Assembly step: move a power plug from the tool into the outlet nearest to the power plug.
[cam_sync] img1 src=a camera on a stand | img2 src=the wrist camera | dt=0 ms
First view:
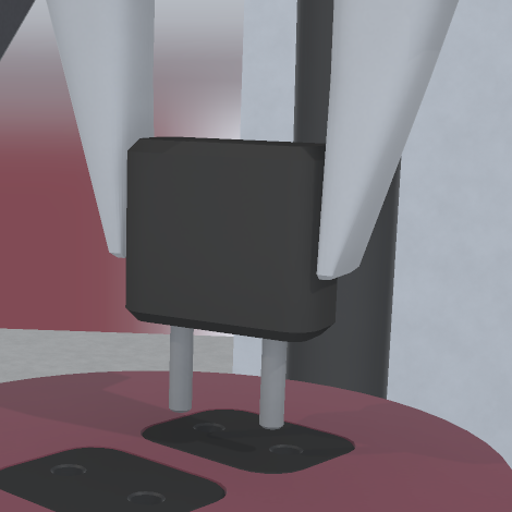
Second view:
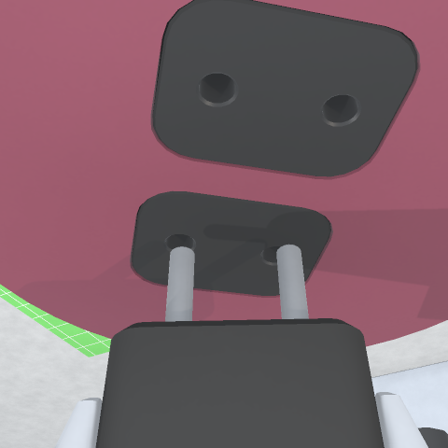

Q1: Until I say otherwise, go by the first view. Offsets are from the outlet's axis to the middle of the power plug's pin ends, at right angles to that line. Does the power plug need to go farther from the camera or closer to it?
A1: Farther from the camera, by 5.4 mm.

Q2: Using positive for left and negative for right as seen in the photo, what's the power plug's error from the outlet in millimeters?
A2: +4.2 mm

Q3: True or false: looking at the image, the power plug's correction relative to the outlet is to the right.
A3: True

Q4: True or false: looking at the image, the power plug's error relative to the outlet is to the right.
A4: False
